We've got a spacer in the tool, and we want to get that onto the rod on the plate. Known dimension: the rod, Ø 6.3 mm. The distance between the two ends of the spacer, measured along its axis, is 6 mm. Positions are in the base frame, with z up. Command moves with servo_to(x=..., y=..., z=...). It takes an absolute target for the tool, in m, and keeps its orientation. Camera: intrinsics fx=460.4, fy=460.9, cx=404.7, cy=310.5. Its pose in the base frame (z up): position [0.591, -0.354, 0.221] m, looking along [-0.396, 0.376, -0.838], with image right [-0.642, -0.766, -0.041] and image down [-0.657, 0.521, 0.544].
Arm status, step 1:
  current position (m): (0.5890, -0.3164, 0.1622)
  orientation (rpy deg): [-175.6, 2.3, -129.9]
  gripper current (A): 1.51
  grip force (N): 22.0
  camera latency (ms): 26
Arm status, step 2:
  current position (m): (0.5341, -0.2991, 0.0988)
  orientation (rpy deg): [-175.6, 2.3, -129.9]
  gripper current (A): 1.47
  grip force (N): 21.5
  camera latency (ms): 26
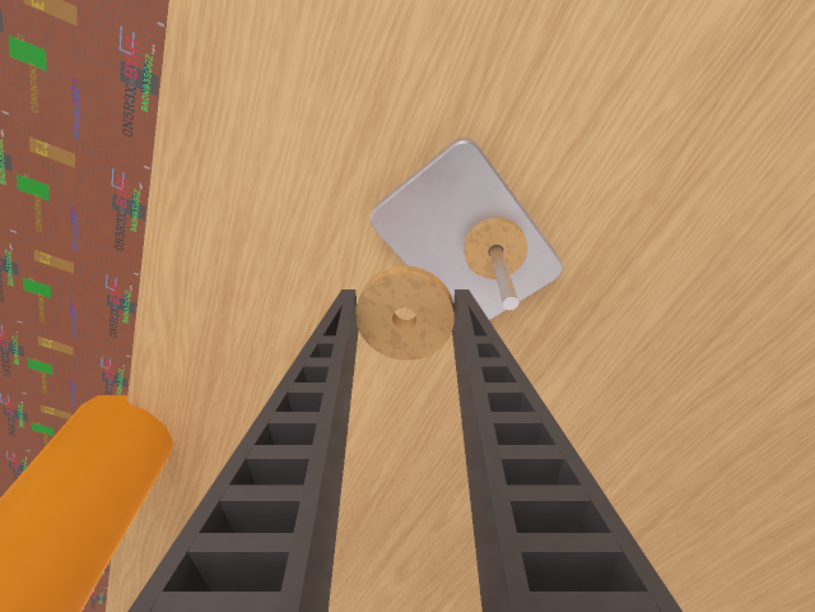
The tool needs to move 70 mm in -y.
servo_to(x=0.5341, y=-0.3691, z=0.0988)
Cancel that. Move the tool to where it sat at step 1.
servo_to(x=0.5890, y=-0.3164, z=0.1622)
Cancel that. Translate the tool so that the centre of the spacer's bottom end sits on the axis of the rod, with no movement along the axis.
servo_to(x=0.4937, y=-0.3184, z=0.0988)
